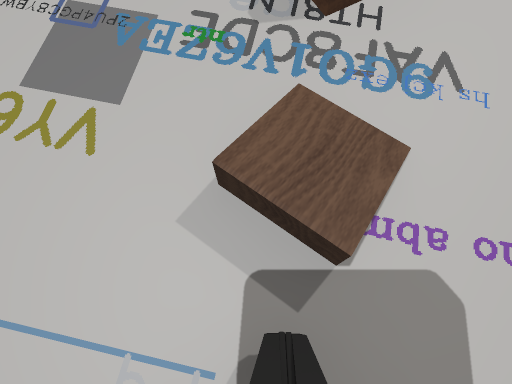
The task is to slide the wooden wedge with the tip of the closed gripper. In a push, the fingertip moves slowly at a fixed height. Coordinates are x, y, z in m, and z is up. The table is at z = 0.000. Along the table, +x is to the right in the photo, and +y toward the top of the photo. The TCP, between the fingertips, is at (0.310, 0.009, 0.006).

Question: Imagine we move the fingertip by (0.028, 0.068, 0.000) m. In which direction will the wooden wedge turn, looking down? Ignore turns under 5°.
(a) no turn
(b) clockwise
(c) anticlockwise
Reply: c
